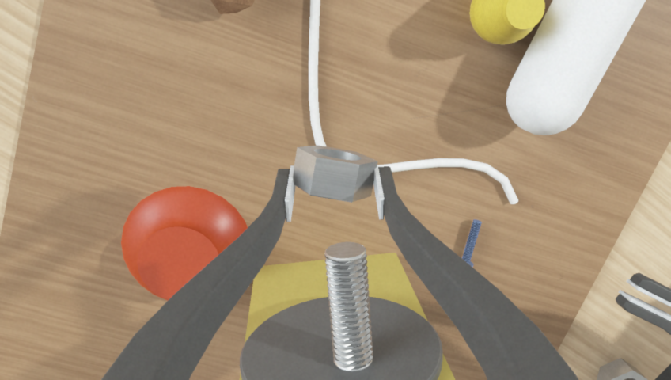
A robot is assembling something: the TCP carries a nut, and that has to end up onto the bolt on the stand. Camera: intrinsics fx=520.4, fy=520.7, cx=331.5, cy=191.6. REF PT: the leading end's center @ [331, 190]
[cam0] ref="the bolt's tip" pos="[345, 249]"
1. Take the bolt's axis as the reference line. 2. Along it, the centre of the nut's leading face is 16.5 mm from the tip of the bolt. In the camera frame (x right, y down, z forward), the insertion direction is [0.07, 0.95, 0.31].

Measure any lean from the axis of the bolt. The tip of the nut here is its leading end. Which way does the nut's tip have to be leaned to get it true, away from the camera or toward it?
Away
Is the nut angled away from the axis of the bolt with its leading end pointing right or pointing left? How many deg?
left, 14.1°
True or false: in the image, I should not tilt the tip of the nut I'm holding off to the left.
True
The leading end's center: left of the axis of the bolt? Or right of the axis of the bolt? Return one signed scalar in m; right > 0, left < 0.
-0.003
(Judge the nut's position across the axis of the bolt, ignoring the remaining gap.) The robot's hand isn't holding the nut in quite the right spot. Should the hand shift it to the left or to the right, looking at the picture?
It should shift it to the right.
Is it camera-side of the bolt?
No.
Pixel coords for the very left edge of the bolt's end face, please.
[324, 251]
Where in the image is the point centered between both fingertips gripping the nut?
[334, 174]
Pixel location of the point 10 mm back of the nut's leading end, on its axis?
[337, 155]
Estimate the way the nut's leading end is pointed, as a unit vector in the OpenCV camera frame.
[-0.17, 0.96, 0.24]
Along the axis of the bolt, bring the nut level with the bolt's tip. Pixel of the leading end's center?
[335, 245]
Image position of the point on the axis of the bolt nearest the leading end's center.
[341, 193]
